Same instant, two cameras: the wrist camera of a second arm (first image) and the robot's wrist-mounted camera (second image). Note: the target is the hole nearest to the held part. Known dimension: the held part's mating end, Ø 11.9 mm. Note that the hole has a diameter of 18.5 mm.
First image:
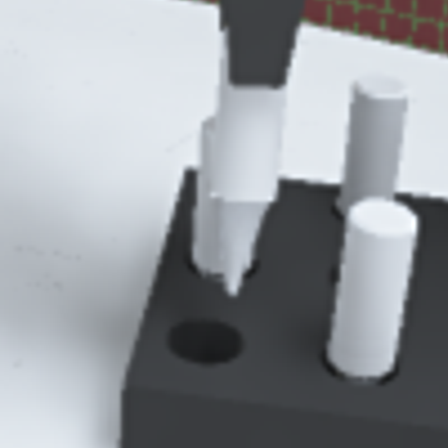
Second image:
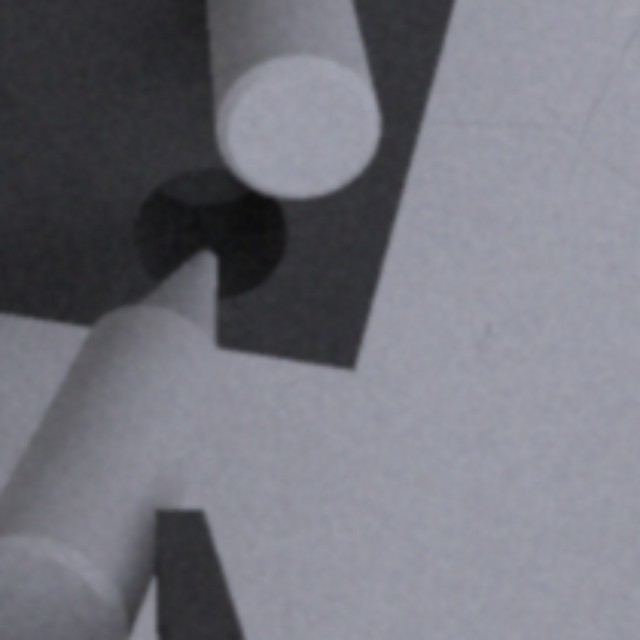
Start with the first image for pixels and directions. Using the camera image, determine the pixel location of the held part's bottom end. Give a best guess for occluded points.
[231, 291]
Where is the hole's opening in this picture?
[205, 341]
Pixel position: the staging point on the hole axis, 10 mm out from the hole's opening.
[208, 304]
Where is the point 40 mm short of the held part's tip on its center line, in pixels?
[249, 117]
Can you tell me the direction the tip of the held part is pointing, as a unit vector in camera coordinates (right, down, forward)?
[-0.04, 0.92, 0.38]
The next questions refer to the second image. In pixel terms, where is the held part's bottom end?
[205, 260]
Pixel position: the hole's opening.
[210, 235]
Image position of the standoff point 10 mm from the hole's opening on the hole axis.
[213, 283]
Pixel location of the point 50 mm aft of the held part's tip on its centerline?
[74, 540]
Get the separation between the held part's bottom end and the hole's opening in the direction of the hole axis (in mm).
13 mm
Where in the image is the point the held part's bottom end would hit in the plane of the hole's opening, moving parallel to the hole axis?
[202, 197]
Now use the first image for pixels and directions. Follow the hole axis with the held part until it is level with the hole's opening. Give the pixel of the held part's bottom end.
[227, 339]
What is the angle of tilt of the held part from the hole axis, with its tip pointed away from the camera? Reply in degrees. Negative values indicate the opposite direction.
-15
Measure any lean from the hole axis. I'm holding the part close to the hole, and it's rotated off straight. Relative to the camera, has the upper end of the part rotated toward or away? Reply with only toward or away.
away
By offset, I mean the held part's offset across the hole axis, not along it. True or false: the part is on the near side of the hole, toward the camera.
False
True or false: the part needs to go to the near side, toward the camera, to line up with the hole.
True
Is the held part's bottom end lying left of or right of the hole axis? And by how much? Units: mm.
Right, 5 mm
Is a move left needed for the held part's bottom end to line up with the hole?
Yes
